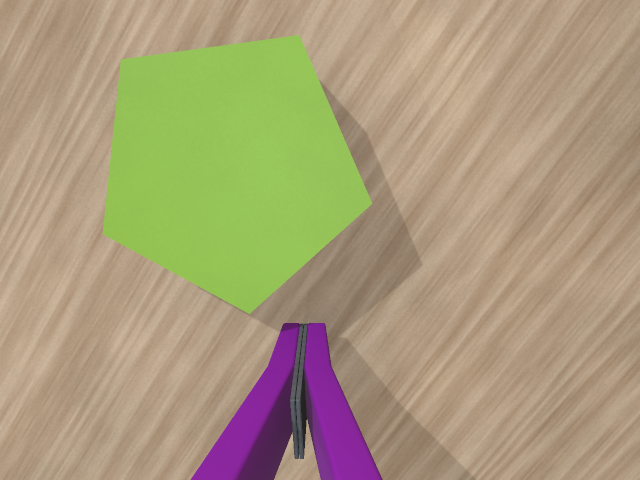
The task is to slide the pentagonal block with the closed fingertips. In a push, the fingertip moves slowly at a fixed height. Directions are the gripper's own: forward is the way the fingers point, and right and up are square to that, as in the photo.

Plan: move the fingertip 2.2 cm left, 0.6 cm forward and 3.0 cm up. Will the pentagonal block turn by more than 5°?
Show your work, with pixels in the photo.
The push goes from [305, 348] to [238, 265].
In the photo, it goes mostly up.
The center of mass is at [238, 175].
The push's line passes left of the center of mass.
Pushing up, left of the center of mass, turns it clockwise.
Answer: Yes.

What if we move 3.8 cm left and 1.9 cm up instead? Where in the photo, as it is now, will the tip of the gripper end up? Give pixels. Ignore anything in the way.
[192, 303]

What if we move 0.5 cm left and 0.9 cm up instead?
[290, 327]

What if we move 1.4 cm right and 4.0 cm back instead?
[351, 449]
